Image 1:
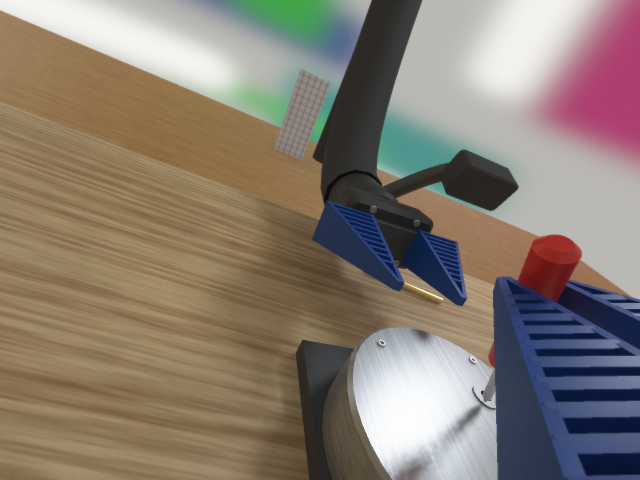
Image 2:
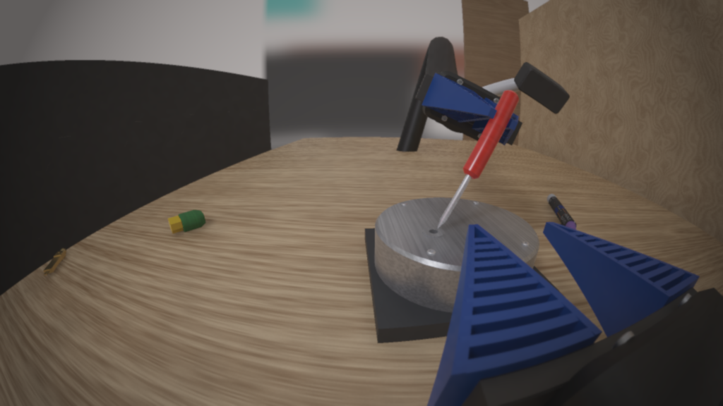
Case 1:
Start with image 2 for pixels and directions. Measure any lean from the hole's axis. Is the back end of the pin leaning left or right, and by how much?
Right, 26°

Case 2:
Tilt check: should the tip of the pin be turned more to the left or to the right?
right

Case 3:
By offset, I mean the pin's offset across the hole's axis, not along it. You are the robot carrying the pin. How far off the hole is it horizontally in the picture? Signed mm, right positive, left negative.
+2.2 mm

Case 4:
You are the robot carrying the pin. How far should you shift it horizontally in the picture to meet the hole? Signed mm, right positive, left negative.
-2.2 mm

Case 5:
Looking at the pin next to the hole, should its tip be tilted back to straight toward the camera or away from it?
Its tip should be tilted back away from the camera.

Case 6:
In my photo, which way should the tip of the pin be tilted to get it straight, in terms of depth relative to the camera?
Away from the camera

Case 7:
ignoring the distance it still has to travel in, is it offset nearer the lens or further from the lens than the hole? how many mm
further from the lens, 4.3 mm

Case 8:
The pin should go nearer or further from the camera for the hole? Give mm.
Nearer, 4.3 mm.

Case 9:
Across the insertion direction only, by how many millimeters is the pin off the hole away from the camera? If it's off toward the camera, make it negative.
+4.3 mm
